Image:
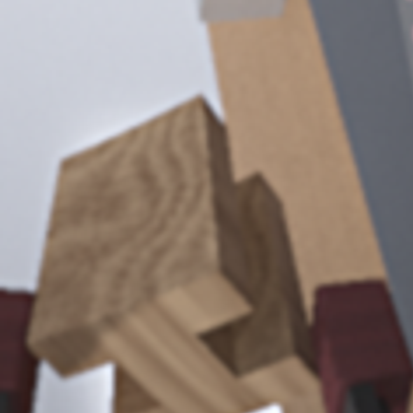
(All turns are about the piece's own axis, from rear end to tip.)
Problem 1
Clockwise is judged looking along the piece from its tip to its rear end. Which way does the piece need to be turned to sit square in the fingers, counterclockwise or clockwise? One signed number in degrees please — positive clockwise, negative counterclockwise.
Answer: -30
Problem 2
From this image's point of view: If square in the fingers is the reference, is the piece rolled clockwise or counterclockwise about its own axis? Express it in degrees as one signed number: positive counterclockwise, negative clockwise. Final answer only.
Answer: 30
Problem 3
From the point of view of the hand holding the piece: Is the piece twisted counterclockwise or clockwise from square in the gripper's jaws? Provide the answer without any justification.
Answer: counterclockwise
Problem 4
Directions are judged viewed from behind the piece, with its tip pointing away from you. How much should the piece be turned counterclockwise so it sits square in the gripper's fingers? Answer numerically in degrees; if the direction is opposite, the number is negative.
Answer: -30
